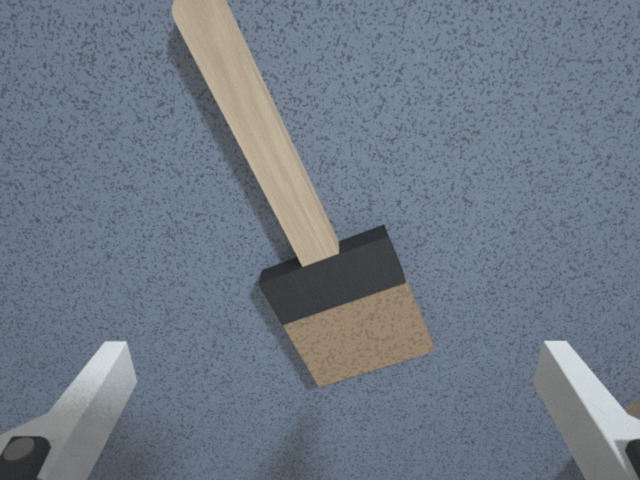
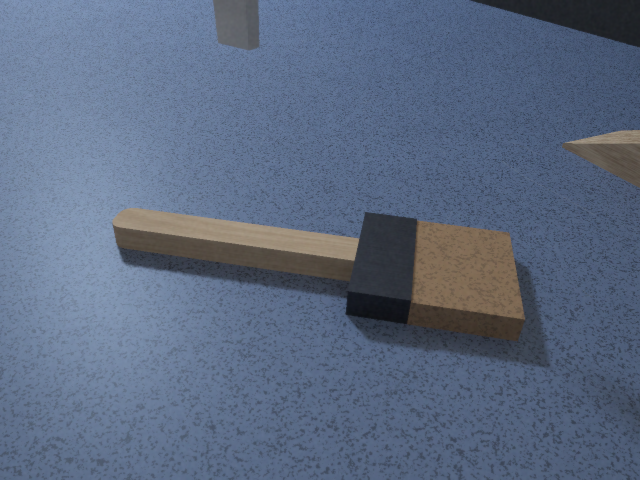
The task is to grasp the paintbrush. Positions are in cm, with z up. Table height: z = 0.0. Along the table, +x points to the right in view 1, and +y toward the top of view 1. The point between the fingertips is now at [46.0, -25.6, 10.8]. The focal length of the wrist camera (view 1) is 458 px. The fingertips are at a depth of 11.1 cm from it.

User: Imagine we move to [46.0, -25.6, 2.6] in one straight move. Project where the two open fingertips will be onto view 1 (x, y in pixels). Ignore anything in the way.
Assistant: [210, 220] and [454, 218]

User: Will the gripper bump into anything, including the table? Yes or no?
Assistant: No
